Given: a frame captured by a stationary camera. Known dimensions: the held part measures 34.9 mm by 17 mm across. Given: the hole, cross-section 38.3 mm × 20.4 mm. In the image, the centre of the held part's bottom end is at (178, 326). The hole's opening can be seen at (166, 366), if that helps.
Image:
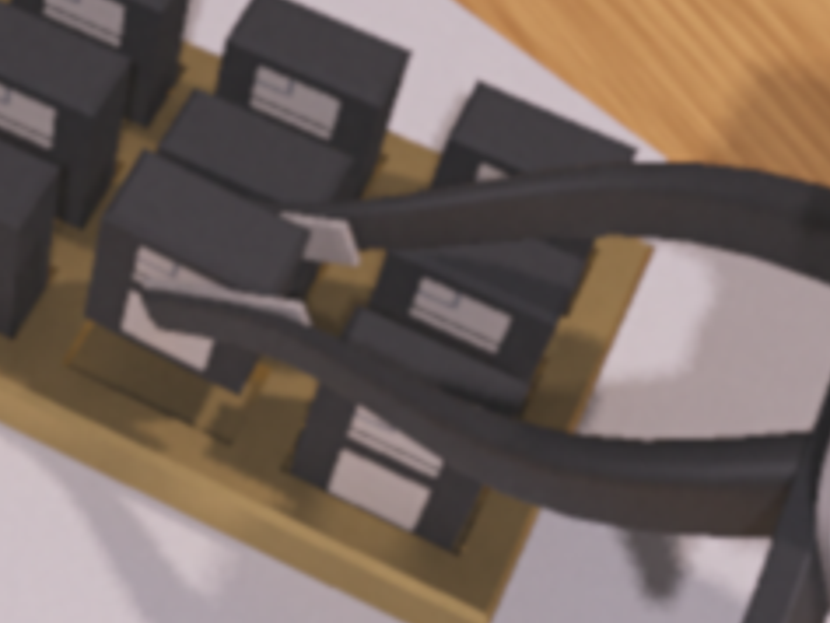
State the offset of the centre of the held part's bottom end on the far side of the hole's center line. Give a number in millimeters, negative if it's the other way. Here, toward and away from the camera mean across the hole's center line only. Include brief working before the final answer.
Lower end at (178, 326), hole at (166, 366)
Gap along the axis ≈ 9.8 mm
Pushed straight in, it lands at (173, 351)
Its miss has a component of 16.3 px away from the camera
Scale that way ≈ 4.19 px/mm
Offset = 16.3 / 4.19 = 3.9 mm
Final answer: 3.9

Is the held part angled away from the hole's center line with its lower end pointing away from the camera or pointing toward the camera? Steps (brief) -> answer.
If it were straight, the held part would be seen about 32° from end-on
It's seen about 26° from end-on
Its upper end leans 32 - 26 = 6° toward the camera, so its lower end points away from the camera
Final answer: Away

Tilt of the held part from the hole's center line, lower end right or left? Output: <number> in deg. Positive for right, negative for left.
-2

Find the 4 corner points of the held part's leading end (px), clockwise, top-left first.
(124, 263), (265, 334), (234, 390), (92, 317)

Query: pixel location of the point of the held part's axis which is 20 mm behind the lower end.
(190, 282)

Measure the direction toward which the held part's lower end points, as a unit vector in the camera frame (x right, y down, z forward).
[-0.06, 0.47, 0.88]

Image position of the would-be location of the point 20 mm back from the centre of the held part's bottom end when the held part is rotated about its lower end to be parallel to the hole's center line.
(189, 272)
